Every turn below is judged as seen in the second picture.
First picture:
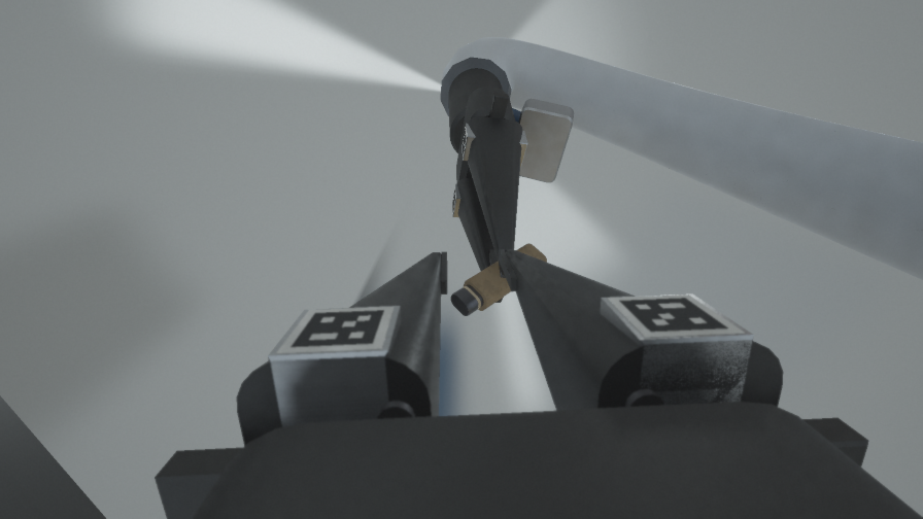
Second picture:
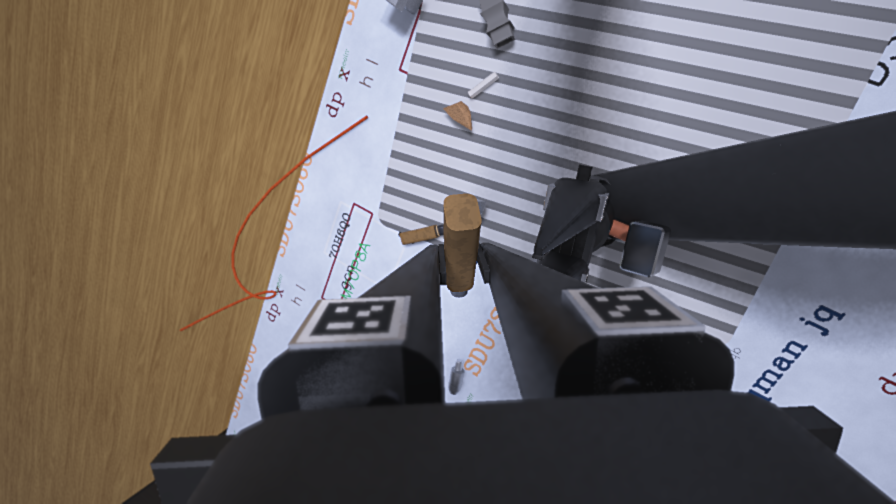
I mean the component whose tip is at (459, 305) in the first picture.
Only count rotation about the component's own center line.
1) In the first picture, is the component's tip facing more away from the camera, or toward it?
toward

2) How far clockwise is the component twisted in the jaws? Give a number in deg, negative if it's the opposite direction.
-5
